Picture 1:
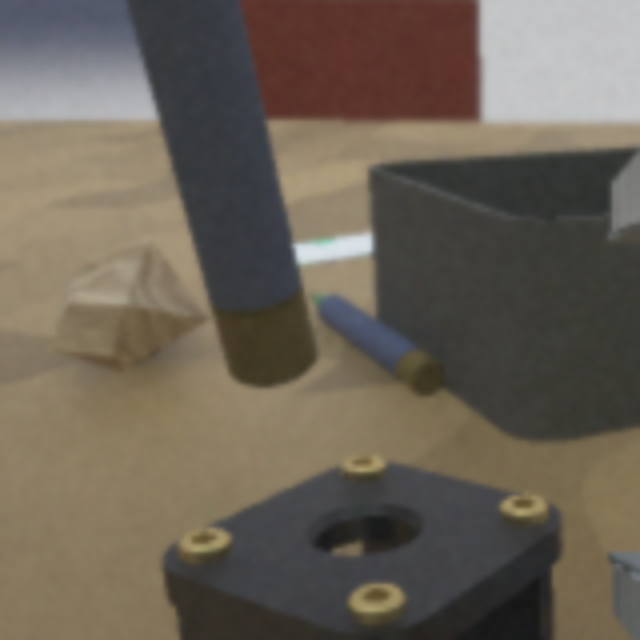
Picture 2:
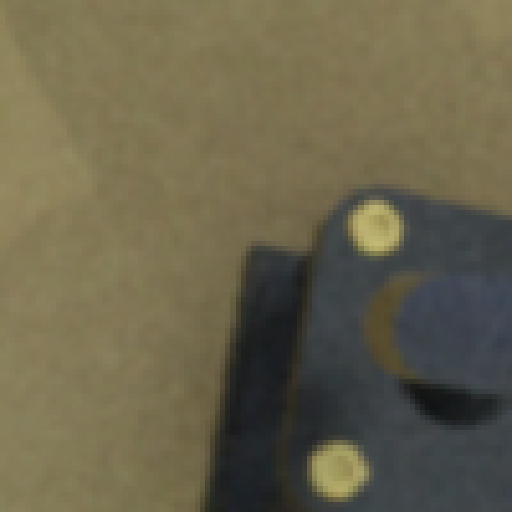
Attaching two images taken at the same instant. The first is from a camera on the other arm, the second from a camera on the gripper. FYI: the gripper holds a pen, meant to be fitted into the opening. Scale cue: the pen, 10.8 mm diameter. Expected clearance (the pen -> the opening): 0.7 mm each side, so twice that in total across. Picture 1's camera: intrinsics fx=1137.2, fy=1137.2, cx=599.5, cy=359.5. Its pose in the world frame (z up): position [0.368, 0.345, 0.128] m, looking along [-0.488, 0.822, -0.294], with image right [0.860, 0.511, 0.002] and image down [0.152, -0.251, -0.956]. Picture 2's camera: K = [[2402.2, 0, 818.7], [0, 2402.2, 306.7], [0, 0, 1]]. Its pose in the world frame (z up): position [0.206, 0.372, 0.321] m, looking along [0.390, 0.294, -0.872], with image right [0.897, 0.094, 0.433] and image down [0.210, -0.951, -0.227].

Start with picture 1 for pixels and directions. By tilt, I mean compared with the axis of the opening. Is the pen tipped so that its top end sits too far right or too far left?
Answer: left
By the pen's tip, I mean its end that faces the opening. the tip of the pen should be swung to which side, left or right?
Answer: left
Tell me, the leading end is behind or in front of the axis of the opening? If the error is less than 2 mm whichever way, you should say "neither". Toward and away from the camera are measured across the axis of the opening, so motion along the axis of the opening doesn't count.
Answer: Behind
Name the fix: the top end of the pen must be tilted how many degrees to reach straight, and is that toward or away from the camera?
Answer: 13.3 degrees away from the camera
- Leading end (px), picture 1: (275, 368)
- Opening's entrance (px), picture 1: (365, 528)
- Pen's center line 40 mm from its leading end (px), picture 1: (194, 43)
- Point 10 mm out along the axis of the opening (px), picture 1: (361, 453)
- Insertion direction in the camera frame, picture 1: [0.00, 0.96, 0.29]
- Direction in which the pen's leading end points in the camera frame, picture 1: [0.06, 0.85, 0.52]
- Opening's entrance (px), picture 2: (458, 363)
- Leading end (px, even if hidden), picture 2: (412, 325)
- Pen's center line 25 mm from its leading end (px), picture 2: (494, 336)
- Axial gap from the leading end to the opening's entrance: 19.8 mm
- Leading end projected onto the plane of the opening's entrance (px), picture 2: (361, 365)
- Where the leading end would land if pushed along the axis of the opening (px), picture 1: (287, 516)
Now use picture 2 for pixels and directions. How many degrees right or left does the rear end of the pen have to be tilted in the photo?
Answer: 2.7° left.
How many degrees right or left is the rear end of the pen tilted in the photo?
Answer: 2.7° right.
